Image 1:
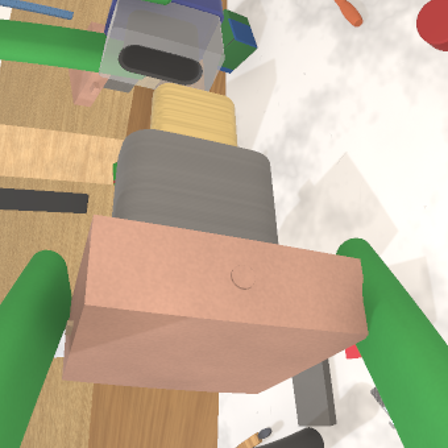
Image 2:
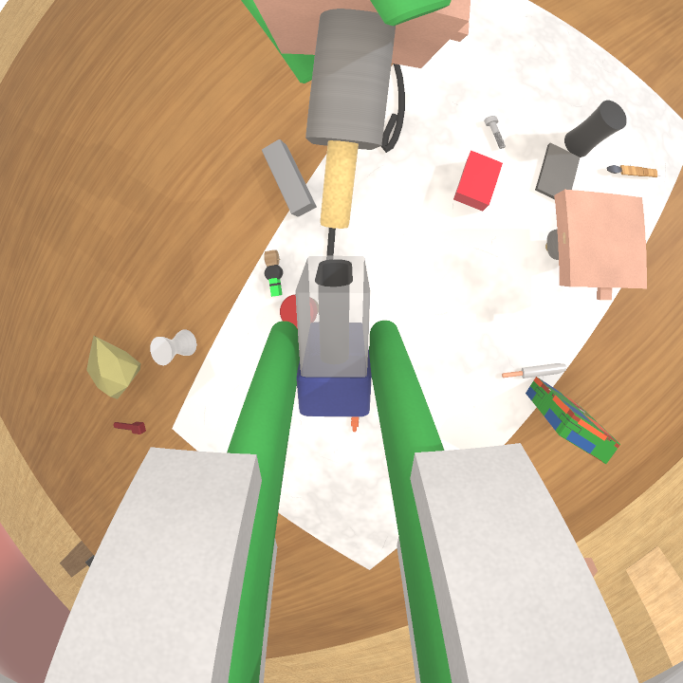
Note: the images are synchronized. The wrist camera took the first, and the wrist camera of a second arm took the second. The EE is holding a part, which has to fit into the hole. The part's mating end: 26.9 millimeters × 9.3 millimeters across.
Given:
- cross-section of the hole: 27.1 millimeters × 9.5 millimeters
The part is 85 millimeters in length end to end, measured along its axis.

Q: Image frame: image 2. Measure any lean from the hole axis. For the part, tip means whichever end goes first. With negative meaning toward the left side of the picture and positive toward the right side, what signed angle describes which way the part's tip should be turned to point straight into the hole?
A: +6°

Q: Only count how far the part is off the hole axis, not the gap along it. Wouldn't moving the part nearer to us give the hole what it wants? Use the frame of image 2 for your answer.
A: Yes

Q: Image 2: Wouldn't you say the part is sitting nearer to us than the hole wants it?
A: No
